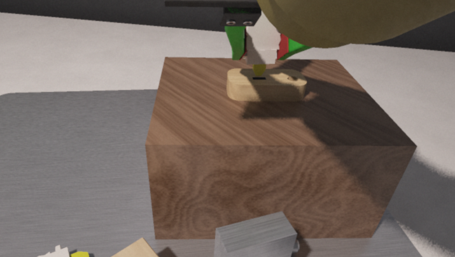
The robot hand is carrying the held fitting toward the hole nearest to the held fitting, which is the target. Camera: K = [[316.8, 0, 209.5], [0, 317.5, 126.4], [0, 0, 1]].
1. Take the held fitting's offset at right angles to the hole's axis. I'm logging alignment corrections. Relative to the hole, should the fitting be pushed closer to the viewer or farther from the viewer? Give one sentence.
It should be pushed closer to the viewer.
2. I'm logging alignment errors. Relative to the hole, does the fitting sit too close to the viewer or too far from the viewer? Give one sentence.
It sits too far from the viewer.
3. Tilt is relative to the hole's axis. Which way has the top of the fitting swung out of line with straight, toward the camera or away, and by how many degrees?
Toward the camera, 5°
